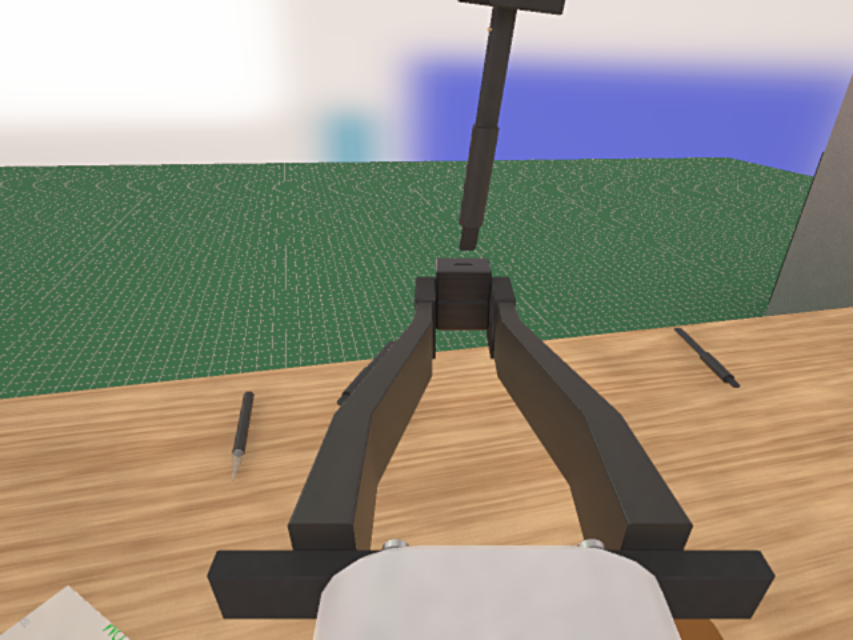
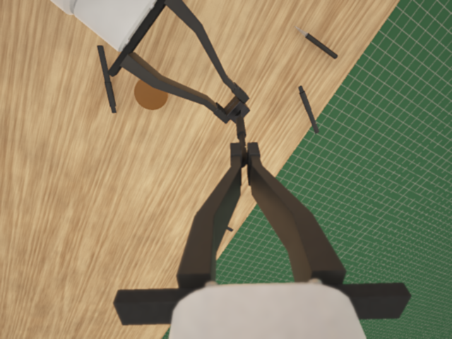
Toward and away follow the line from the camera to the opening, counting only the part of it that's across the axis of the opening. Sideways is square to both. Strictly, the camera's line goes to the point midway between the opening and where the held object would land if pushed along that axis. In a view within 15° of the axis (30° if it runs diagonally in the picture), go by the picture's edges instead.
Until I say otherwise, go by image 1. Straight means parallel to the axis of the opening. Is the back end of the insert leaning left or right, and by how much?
Right, 7°
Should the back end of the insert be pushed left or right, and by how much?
Left, 7°
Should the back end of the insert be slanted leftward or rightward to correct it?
It should be slanted leftward.
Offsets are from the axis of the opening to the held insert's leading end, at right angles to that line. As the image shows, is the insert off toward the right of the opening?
Yes
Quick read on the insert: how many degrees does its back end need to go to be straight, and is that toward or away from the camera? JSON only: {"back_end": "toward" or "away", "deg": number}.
{"back_end": "away", "deg": 5}
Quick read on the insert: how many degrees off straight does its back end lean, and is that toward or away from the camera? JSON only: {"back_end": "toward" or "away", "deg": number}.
{"back_end": "toward", "deg": 5}
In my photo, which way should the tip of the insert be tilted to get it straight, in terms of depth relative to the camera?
Toward the camera
